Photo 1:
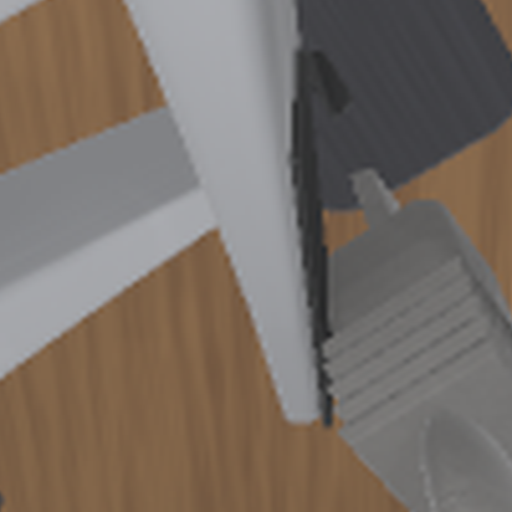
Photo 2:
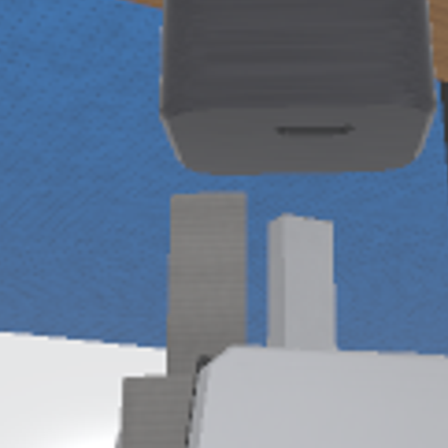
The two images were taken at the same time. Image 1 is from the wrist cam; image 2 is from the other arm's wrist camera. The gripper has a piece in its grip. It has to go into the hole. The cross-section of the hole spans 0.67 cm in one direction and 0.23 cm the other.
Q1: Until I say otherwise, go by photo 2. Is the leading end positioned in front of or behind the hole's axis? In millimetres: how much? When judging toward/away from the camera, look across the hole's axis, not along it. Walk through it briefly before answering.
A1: Photo 2: leading end at [210, 195], hole at [314, 131]
Photo 1: leading end at [378, 193], hole at [326, 82]
Let g be the gap along the axis, d the offset away from photo 2's camera, and s the offset to the right in photo 2
s ≈ -8.9 mm
In photo 2 it looks 5.0 mm out along the axis: 0.96 g + 0.29 d + 0.01 s = 5.0
In photo 1 it looks 1.2 mm across the axis (right is positive): 0.98 d - 0.21 s = 1.2
Solving: g = 5.5 mm, d = -0.7 mm
Answer: In front, 0.7 mm

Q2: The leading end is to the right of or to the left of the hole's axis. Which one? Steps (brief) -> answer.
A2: Leading end at [210, 195], hole at [314, 131]
Gap along the axis ≈ 5.6 mm
Pushed straight in, it lands at [211, 130]
Its miss has a component of 103.0 px to the left
Scale that way ≈ 11.58 px/mm
Offset = 103.0 / 11.58 = 8.9 mm
Answer: Left

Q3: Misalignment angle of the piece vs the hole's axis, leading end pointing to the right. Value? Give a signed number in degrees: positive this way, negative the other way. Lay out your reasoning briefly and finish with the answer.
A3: Leading end at [210, 195]
10 mm back along its center line: [208, 321]
If it were straight, that would be at [208, 321]
The difference has a component of 0.0 px to the right
At about 12.59 px/mm, that's 0.0 / 12.59 = 0.0 mm
Its back end leans asin(0.0 / 10) = 0° that way
Answer: 0
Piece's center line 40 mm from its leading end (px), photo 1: [479, 483]
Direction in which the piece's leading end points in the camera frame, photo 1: [-0.21, -0.59, 0.78]
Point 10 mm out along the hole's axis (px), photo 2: [317, 249]
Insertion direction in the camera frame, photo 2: [-0.02, -0.90, 0.44]
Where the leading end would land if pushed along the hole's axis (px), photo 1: [368, 164]
